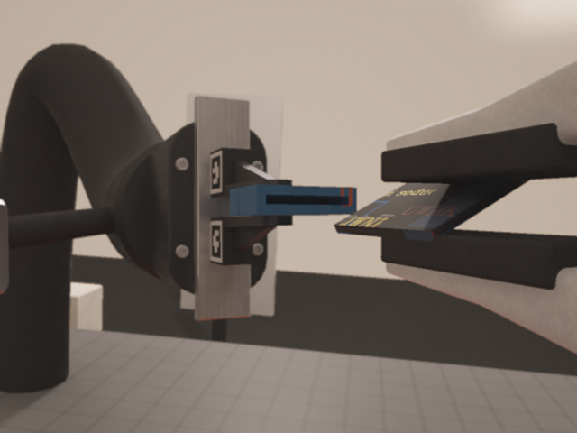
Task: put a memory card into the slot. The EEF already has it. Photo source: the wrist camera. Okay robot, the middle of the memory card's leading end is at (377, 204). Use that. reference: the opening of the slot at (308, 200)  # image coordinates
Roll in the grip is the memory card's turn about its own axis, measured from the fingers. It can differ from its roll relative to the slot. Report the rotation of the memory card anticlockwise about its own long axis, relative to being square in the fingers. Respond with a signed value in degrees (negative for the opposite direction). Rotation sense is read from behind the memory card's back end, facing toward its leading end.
26
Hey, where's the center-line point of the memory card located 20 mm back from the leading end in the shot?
(436, 204)
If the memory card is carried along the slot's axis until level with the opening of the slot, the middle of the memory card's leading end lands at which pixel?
(323, 207)
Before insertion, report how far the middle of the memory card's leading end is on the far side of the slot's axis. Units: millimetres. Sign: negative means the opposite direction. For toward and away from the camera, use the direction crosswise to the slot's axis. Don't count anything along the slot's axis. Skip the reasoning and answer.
4.0
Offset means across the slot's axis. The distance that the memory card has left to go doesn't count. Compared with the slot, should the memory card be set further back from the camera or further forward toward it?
Further forward
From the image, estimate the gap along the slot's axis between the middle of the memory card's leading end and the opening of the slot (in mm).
26.2
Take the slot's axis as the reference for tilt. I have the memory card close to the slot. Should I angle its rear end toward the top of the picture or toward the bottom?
Top
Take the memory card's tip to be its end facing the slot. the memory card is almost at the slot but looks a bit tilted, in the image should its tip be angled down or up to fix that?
its tip should be angled down.
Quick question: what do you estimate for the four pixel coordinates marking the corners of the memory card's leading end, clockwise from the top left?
(333, 224), (415, 177), (418, 185), (336, 233)
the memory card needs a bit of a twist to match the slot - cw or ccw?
cw
